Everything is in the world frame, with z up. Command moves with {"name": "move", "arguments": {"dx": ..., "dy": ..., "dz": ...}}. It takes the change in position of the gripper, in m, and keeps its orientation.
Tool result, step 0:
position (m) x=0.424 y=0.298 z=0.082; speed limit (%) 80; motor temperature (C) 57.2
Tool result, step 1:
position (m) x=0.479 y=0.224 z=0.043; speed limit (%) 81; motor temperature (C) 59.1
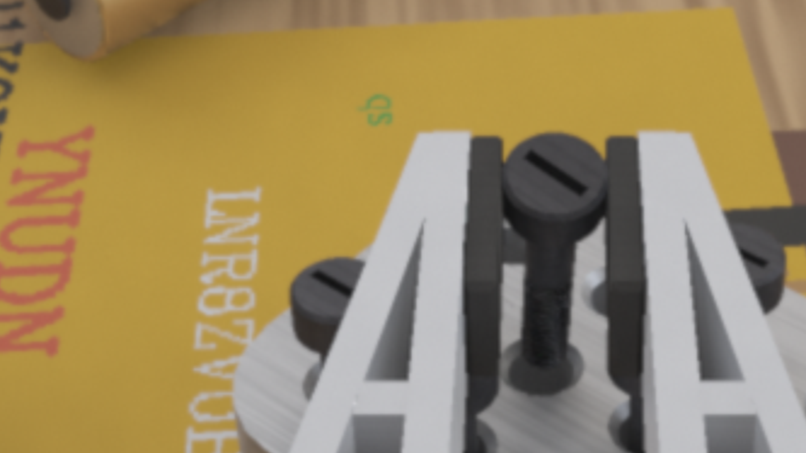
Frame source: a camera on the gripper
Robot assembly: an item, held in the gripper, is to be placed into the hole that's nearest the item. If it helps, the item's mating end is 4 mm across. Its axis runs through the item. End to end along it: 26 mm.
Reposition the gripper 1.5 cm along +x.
{"name": "move", "arguments": {"dx": 0.015, "dy": 0.000, "dz": 0.000}}
